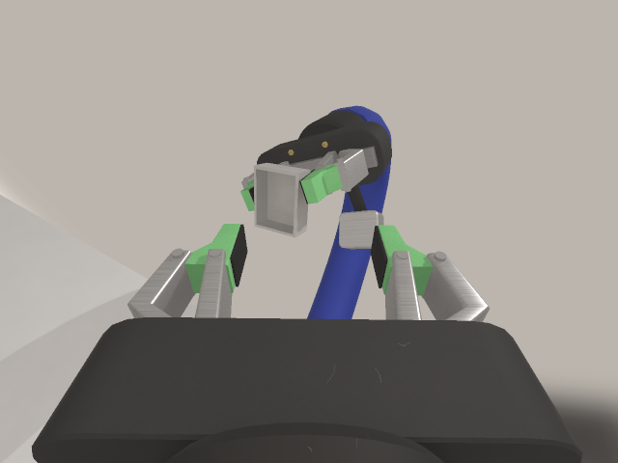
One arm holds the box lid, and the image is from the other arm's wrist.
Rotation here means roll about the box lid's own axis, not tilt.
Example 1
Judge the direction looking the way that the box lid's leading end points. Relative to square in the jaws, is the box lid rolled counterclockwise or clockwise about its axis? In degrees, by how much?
Counterclockwise, 18°
